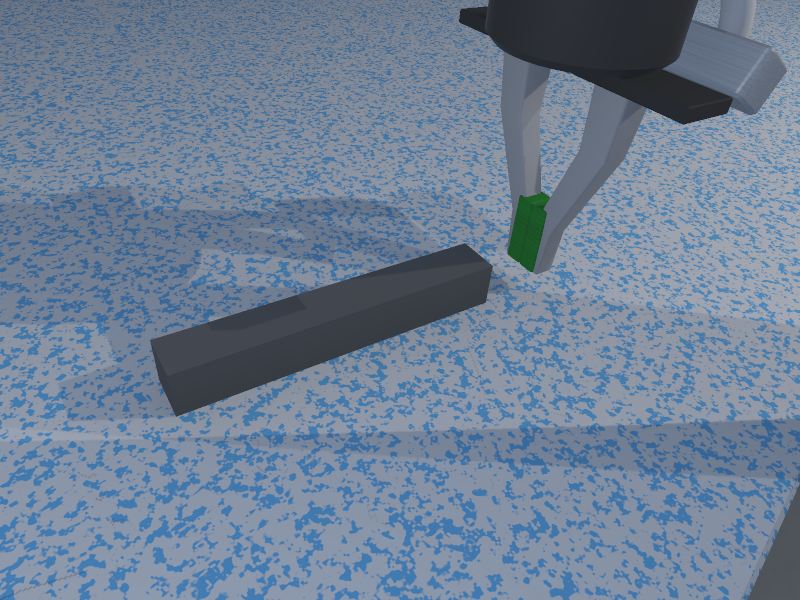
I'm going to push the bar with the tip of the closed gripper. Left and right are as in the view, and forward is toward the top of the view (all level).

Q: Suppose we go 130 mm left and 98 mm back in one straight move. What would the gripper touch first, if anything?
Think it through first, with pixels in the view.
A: Path of the gripper's tip: (528, 260) to (212, 395)
Height above the table: 12 mm to 12 mm
After 22 mm, a finger hits the bar at (489, 281).
Answer: The bar
